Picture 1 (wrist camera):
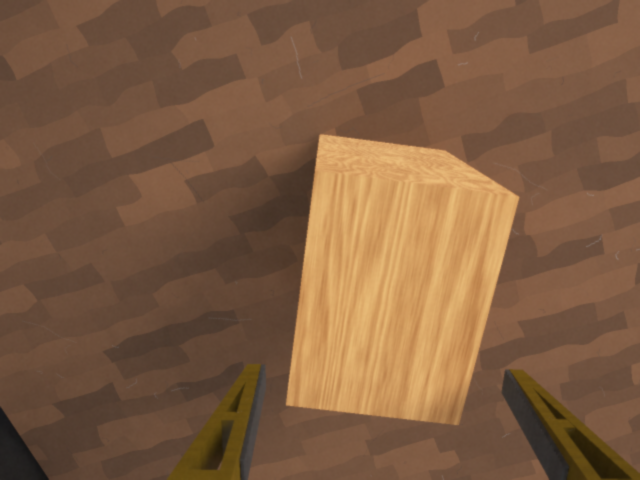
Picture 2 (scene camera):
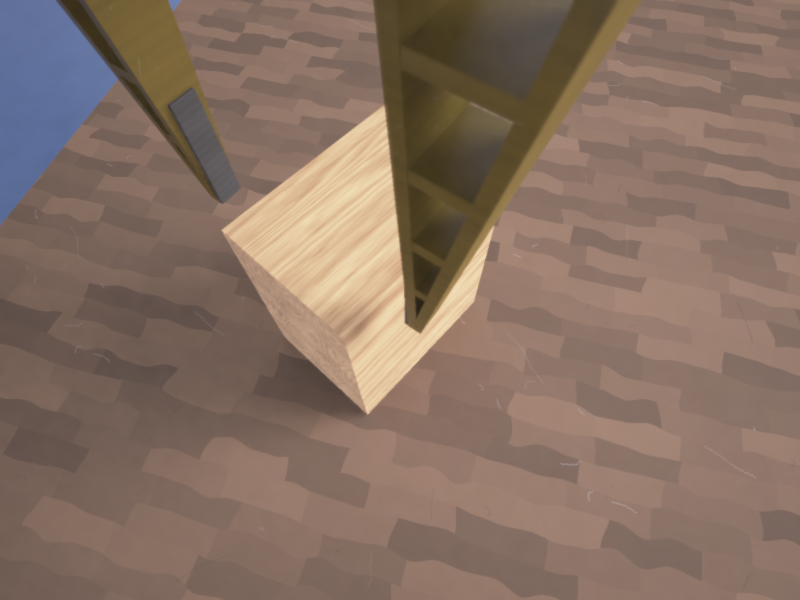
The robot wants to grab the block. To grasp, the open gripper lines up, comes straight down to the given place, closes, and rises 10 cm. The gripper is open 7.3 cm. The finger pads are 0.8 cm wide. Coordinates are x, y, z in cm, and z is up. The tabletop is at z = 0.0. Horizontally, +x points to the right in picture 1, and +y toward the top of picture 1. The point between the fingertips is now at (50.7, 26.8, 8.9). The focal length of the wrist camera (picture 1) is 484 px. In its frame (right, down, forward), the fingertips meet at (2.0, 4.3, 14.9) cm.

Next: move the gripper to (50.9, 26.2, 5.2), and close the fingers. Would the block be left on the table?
No
